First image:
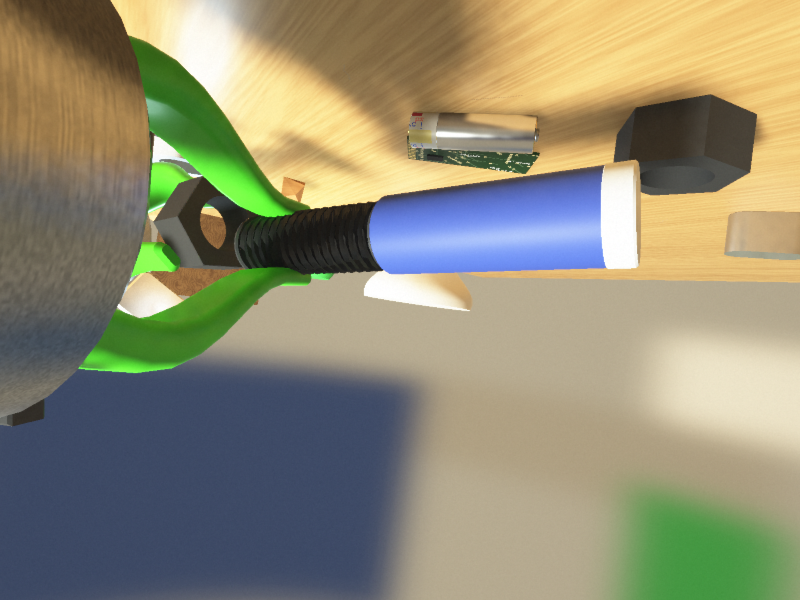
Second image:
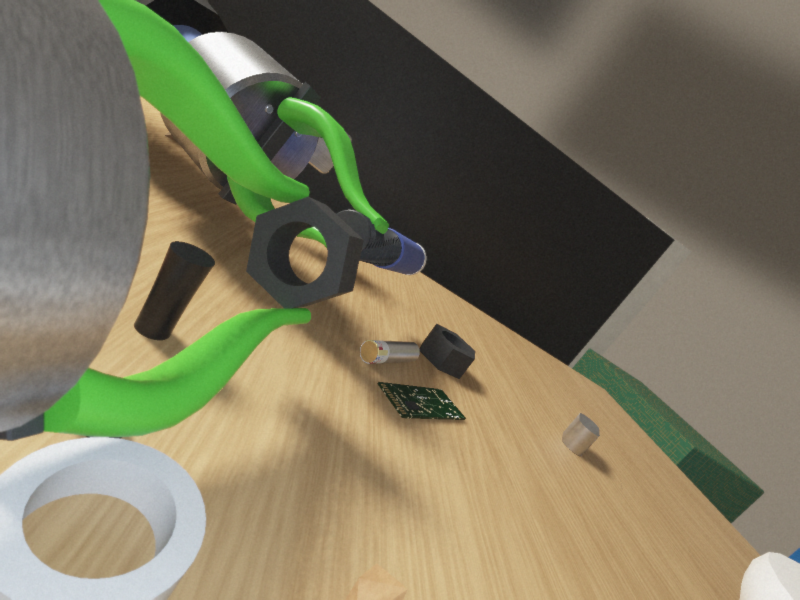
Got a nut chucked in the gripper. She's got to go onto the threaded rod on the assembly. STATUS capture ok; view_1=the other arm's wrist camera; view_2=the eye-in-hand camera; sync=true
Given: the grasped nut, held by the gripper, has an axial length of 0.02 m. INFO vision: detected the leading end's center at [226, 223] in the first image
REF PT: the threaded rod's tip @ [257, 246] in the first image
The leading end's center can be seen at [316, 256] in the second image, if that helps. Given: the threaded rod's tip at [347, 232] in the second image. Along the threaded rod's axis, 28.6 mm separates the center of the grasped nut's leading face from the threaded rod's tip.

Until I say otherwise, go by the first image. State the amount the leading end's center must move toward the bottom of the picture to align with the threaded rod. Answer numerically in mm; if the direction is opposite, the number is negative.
+10.7
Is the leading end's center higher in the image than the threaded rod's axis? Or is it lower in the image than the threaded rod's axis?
Higher
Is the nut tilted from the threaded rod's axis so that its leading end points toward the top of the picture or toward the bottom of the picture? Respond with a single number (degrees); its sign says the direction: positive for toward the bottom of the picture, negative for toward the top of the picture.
-1
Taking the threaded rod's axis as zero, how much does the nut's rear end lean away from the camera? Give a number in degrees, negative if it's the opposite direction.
+5
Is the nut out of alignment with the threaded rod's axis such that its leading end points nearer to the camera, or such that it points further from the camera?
Nearer
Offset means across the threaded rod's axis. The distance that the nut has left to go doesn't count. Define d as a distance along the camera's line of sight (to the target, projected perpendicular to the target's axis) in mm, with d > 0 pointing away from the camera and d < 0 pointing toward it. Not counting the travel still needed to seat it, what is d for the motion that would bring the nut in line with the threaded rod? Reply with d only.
-9.9
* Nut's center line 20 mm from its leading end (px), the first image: [202, 228]
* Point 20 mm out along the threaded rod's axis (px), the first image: [224, 249]
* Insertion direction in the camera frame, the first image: [0.86, 0.00, -0.51]
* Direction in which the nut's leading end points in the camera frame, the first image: [0.81, -0.01, -0.59]
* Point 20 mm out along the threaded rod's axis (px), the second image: [331, 225]
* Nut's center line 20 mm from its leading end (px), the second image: [297, 253]
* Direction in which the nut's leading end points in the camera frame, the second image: [0.17, -0.05, 0.98]
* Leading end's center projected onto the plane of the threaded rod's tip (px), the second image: [341, 262]
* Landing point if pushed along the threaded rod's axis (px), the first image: [271, 218]
